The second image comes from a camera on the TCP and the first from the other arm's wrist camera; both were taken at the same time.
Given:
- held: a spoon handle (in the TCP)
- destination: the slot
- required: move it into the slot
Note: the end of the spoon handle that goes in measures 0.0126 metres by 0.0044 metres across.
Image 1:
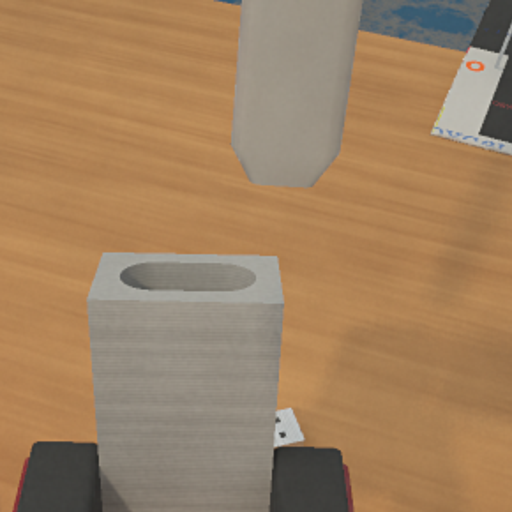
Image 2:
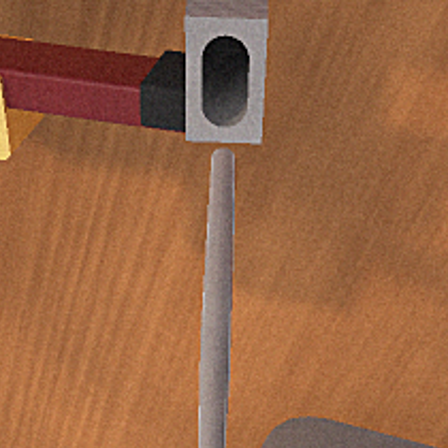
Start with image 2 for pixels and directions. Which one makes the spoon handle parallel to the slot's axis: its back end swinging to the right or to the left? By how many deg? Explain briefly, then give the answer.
Leading end at (223,168)
50 mm back along its center line: (216,337)
If it were straight, that would be at (218,324)
The difference has a component of 1.6 px to the left
At about 6.49 px/mm, that's 1.6 / 6.49 = 0.2 mm
Its back end leans asin(0.2 / 50) = 0° that way
So: 0 degrees

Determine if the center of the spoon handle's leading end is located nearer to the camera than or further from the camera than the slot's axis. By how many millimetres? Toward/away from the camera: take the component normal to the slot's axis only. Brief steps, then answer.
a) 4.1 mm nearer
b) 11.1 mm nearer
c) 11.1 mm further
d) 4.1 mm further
Image 2: leading end at (223,168), slot at (225,83)
Image 1: leading end at (281,182), slot at (187,276)
Let g be the gap along the axis, d the offset away from image 2's camera, and s the offset to the right in image 2
s ≈ 0.4 mm
In image 2 it looks 14.7 mm out along the axis: 0.38 g + 0.92 d = 14.7
In image 1 it looks 10.9 mm out along the axis: 0.92 g - 0.02 d + 0.39 s = 10.9
Solving: g = 11.9 mm, d = 11.1 mm
So: c

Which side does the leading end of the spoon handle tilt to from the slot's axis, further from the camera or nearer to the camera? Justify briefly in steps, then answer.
If it were straight, the spoon handle would be seen about 27° from end-on
It's seen about 30° from end-on
Its back end leans 30 - 27 = 3° further from the camera, so its leading end points nearer to the camera
So: Nearer

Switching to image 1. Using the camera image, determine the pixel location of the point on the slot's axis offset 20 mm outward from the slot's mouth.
(187,109)

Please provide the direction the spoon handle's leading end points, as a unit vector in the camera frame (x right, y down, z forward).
[-0.06, 0.83, 0.55]

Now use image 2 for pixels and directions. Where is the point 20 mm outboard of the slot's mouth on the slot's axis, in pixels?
(223,130)

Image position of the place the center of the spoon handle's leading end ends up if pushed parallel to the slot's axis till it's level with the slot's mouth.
(224,139)

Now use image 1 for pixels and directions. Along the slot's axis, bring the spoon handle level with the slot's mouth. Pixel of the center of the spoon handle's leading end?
(275,277)
